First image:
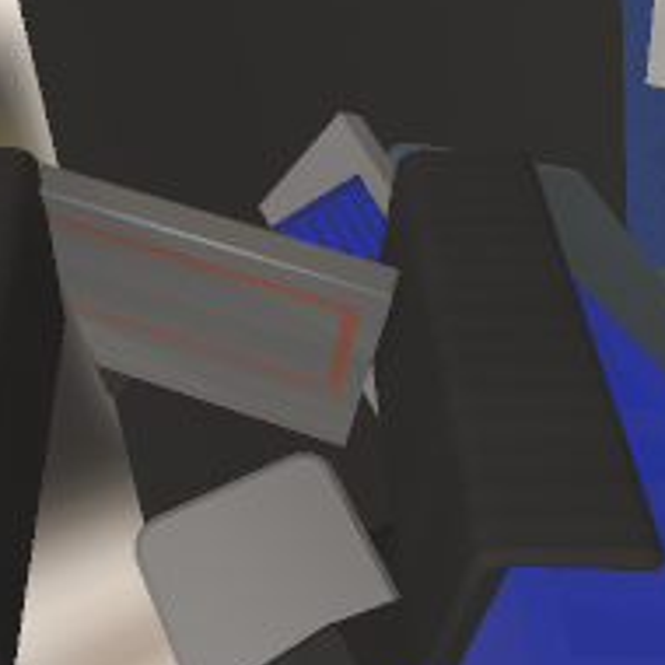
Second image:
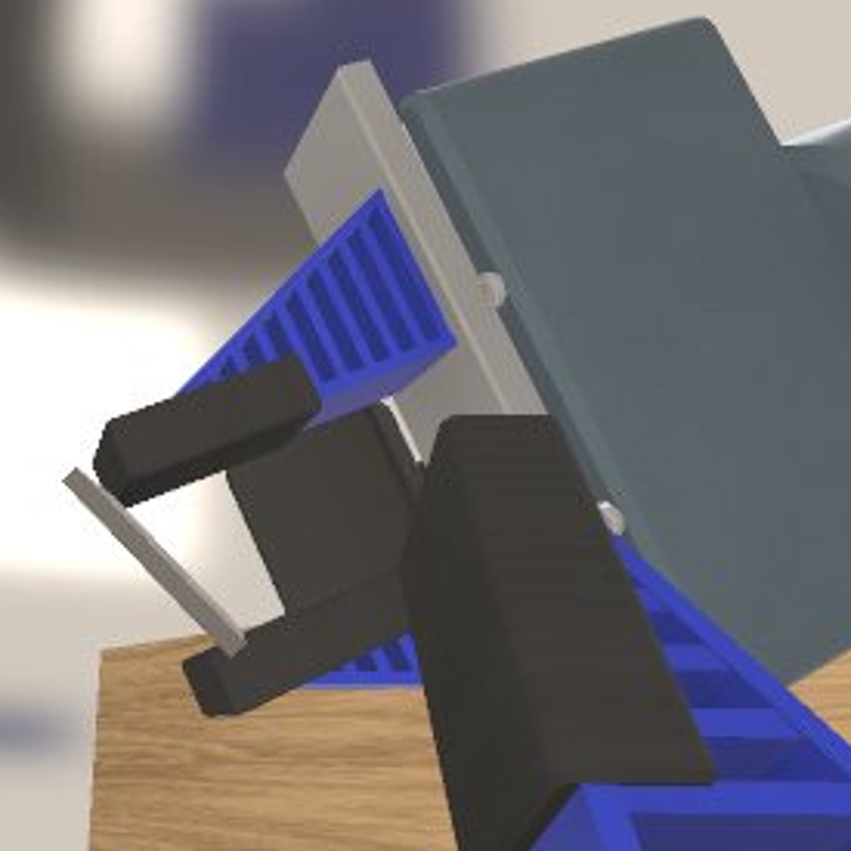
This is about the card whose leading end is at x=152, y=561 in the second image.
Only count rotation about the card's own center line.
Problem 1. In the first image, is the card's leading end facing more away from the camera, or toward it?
Away
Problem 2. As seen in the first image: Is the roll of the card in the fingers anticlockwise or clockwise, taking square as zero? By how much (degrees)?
Clockwise, 20°
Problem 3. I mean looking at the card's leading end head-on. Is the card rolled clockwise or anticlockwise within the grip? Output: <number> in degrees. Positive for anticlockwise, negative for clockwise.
20
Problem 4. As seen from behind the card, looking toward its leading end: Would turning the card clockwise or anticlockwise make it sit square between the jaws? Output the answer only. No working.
Anticlockwise
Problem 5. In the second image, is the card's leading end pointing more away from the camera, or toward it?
Toward
